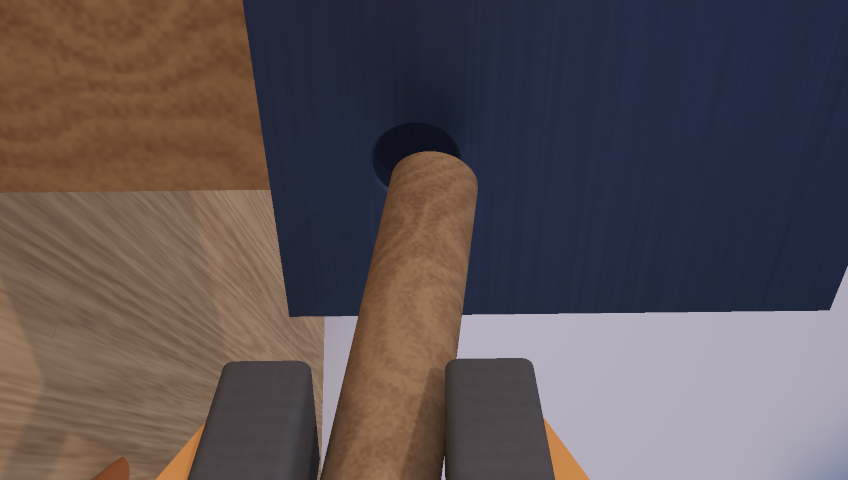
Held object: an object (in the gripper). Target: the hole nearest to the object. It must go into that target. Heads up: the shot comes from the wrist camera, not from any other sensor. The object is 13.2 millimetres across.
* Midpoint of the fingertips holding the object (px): [380, 413]
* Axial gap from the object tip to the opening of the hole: 9 mm
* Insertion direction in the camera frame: [-0.01, -0.62, 0.79]
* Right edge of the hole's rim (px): [458, 161]
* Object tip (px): [434, 185]
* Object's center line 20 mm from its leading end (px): [416, 285]

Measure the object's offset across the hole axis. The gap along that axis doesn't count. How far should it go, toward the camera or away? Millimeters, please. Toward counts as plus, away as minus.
-2 mm

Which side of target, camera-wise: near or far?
Near.
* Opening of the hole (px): [415, 162]

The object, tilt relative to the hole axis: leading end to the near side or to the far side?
Near side

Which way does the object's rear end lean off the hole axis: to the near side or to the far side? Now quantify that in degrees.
8 degrees to the far side
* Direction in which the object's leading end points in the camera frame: [0.13, -0.72, 0.69]

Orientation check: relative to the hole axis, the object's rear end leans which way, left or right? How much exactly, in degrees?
8 degrees left

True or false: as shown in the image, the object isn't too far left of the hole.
True

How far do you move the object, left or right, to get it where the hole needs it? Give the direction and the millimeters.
3 mm left
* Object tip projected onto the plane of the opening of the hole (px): [433, 152]
